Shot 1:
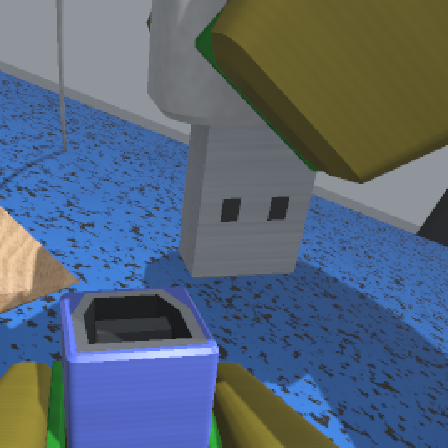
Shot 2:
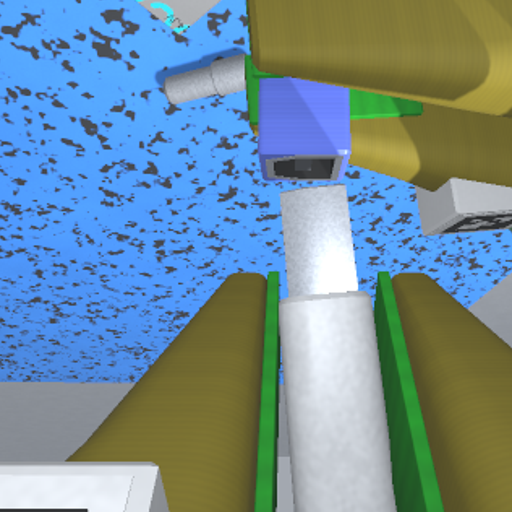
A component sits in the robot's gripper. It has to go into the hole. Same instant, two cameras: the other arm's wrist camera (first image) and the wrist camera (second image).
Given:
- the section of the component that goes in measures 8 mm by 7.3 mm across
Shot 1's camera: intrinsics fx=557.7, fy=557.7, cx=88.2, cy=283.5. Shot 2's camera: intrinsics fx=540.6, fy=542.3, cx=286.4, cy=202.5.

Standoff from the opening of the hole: 5.8 mm
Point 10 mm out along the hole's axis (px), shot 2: x=303, y=242
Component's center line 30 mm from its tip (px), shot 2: x=340, y=476
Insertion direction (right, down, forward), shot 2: [0.00, -0.97, 0.25]
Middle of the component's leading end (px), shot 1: x=228, y=254
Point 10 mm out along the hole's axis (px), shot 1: x=136, y=207
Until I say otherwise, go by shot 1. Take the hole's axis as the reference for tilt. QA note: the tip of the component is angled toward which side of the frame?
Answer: Left
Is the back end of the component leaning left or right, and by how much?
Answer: Right, 2°
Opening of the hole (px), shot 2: x=303, y=168
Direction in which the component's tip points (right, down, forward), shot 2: [-0.09, -0.96, 0.26]
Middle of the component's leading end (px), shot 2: x=311, y=195
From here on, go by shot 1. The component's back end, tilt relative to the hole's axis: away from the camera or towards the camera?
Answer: Towards
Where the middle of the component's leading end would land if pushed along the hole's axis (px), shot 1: x=221, y=316
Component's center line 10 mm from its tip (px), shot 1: x=246, y=134
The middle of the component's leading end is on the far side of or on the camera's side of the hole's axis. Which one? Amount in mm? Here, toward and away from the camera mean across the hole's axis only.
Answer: Far side, 1.4 mm
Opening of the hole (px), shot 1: x=132, y=317
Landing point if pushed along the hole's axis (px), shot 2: x=310, y=148
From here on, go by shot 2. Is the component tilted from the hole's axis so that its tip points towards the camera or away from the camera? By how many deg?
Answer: 0°
